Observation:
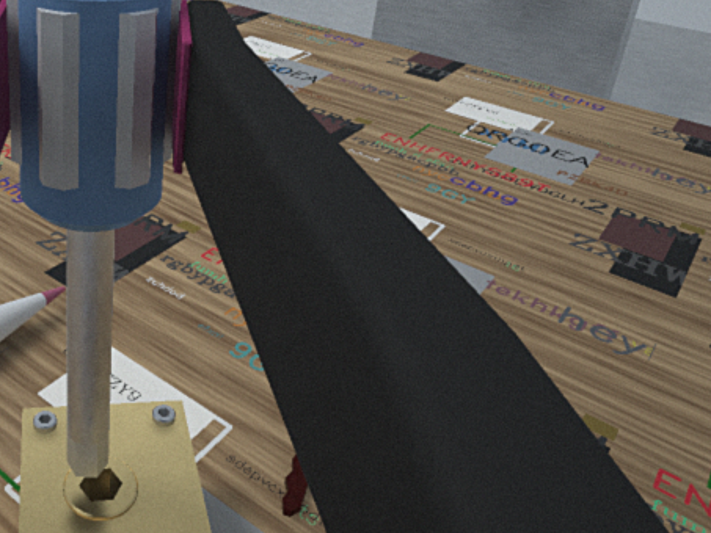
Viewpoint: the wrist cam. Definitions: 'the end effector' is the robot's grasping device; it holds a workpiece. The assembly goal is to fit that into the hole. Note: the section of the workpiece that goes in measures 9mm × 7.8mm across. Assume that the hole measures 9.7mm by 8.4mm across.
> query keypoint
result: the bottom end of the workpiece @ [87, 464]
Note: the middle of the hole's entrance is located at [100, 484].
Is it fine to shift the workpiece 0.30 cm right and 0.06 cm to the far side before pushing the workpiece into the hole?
Not yet. Turn the workpiece 7 degrees counterclockwise, as seen from its rear end. Then make that move, and guide it straight in.

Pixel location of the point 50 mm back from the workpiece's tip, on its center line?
[90, 267]

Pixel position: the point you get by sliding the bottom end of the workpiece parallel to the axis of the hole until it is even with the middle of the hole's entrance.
[87, 486]

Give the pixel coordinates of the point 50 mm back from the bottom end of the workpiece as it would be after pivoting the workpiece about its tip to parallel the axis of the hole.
[90, 271]

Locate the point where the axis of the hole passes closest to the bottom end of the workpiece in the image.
[101, 461]

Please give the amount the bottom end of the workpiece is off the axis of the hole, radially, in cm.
0.30 cm
